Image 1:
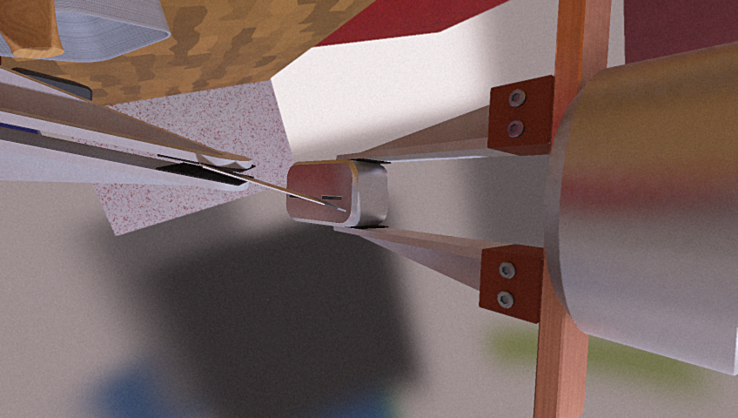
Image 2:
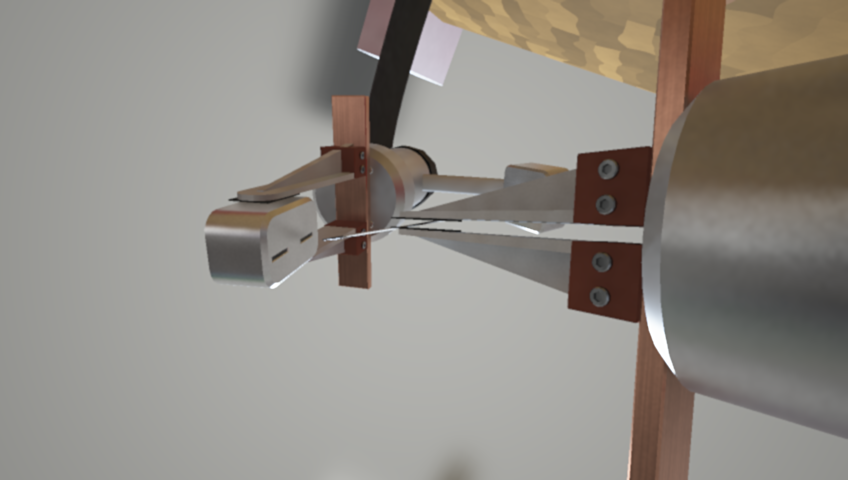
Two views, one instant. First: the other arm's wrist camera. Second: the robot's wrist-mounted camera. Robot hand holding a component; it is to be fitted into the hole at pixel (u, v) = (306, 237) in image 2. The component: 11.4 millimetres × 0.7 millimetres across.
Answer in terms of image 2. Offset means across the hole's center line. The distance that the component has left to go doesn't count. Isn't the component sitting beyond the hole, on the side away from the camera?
Yes
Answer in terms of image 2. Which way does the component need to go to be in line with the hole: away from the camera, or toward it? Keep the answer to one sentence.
It needs to go toward the camera.
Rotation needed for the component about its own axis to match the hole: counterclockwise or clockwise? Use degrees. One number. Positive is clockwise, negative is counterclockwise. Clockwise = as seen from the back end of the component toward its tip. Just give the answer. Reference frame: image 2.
-13.6
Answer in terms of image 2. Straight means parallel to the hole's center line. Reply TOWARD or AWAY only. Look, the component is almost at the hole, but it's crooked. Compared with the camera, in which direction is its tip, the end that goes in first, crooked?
AWAY
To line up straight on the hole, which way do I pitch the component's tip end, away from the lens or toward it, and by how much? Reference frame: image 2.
Toward the lens, 10.8°
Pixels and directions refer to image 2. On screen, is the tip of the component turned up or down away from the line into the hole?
down
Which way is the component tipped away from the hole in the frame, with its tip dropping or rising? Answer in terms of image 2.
dropping
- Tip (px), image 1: [337, 207]
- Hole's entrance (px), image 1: [331, 198]
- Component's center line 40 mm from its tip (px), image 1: [237, 175]
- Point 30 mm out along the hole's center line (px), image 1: [267, 196]
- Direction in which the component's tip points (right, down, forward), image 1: [0.72, 0.24, 0.66]
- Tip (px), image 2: [329, 239]
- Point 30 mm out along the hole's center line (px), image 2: [377, 241]
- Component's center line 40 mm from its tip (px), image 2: [414, 225]
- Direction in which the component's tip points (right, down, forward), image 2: [-0.95, 0.14, 0.29]
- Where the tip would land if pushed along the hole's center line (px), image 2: [316, 238]
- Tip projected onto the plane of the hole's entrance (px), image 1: [348, 207]
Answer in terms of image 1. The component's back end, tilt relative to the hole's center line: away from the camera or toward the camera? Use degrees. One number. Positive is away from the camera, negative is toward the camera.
6.6
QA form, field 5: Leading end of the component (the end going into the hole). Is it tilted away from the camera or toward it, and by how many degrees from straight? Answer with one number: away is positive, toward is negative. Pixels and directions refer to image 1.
-6.6°
